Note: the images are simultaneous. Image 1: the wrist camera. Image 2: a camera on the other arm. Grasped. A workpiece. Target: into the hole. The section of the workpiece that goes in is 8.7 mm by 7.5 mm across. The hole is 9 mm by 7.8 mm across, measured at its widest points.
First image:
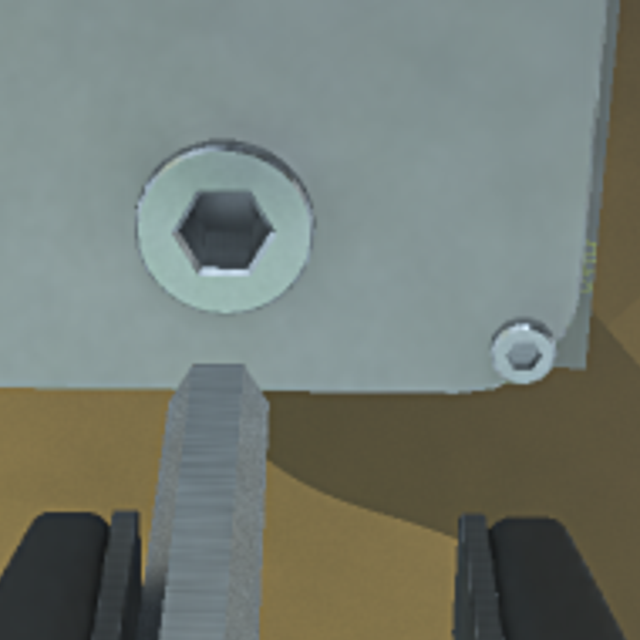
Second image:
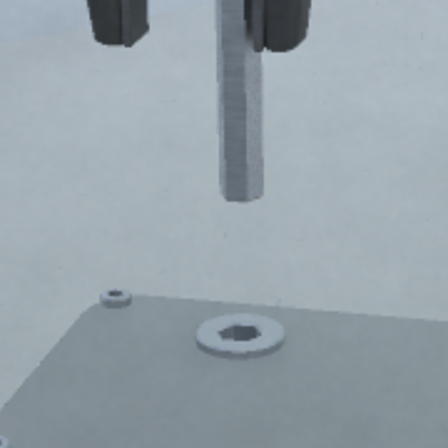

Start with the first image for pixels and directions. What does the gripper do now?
Move the workpiece 1.0 mm left and 4.8 mm closer to the camera. Then guide it straight in.
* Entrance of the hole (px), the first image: (224, 233)
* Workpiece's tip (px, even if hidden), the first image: (219, 400)
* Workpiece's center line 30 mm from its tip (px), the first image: (202, 584)
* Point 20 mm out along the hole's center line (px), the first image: (215, 319)
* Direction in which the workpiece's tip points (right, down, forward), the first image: [0.00, -0.51, 0.86]
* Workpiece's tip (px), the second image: (241, 196)
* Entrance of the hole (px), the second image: (240, 331)
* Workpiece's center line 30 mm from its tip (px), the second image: (238, 43)
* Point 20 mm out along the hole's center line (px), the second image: (238, 235)
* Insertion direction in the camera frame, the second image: [0.06, 0.91, 0.42]
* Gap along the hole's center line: 26.1 mm
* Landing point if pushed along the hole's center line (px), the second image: (244, 320)
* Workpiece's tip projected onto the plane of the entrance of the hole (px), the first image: (230, 280)
